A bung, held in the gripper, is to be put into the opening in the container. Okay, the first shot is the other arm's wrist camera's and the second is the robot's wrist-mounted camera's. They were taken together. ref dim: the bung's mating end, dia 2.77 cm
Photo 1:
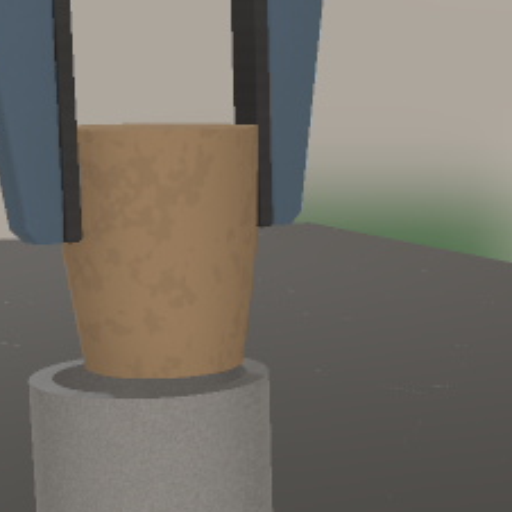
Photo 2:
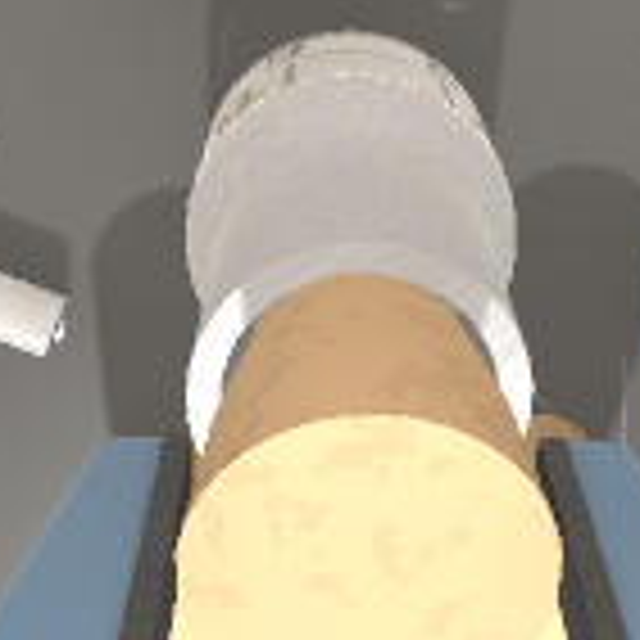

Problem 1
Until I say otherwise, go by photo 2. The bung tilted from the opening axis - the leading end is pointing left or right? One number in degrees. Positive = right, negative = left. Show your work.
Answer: Leading end at (359, 379)
30 mm back along its center line: (367, 551)
If it were straight, that would be at (367, 551)
The difference has a component of 0.0 px right
At about 12.82 px/mm, that's 0.0 / 12.82 = 0.0 mm
Its tail end leans asin(0.0 / 30) = 0° that way
Answer: 0
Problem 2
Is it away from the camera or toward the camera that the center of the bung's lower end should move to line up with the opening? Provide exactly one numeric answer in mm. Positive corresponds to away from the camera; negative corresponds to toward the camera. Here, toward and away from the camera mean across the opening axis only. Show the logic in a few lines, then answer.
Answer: Photo 2: leading end at (359, 379), opening at (360, 403)
Photo 1: leading end at (164, 362), opening at (150, 373)
Let g be the gap along the axis, d the offset away from photo 2's camera, and s the offset to the right in photo 2
s ≈ 0.0 mm
In photo 2 it looks -2.4 mm out along the axis: 0.47 g + 0.88 d = -2.4
In photo 1 it looks 1.5 mm out along the axis: 0.98 g + 0.16 d - 0.11 s = 1.5
Solving: g = 2.2 mm, d = -3.9 mm
Answer: +3.9
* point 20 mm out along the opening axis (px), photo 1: (144, 240)
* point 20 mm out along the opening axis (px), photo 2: (365, 509)
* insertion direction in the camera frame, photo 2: [0.04, -0.36, 0.93]
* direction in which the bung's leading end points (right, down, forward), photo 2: [0.04, -0.36, 0.93]
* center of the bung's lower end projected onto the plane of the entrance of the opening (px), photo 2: (358, 369)
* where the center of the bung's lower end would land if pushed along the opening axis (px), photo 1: (165, 377)
